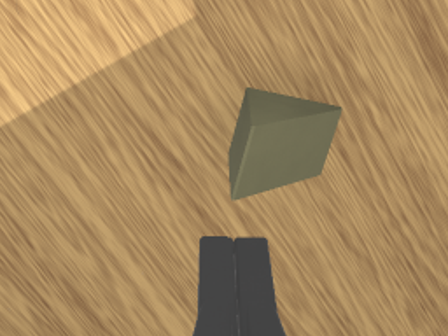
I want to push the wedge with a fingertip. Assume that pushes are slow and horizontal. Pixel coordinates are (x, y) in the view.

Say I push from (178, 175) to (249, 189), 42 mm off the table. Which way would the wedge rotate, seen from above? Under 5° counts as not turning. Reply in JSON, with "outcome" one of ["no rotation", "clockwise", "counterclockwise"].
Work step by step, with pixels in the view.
In the view, it goes mostly right.
The center of mass is at (272, 141). Projected to the push's height, it's at (277, 163).
The push's line passes below the center of mass.
Pushing right, below the center of mass, turns it counterclockwise.
Answer: {"outcome": "counterclockwise"}
